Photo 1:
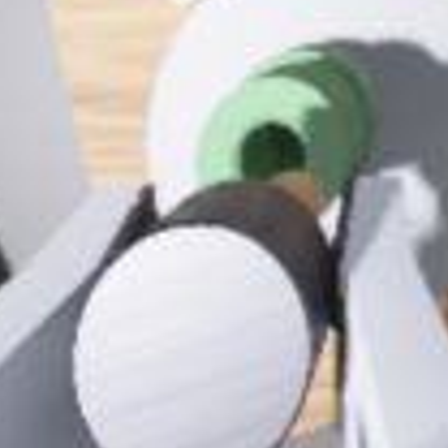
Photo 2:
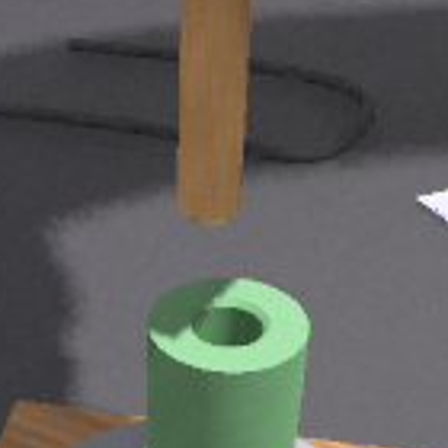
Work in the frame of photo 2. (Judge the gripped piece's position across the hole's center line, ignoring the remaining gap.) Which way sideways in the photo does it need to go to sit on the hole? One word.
right

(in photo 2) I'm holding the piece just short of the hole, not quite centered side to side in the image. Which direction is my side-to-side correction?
Rightward.

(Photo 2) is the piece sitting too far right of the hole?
no

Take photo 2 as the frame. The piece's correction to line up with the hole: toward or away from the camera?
Toward

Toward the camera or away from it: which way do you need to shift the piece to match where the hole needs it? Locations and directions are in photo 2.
Toward
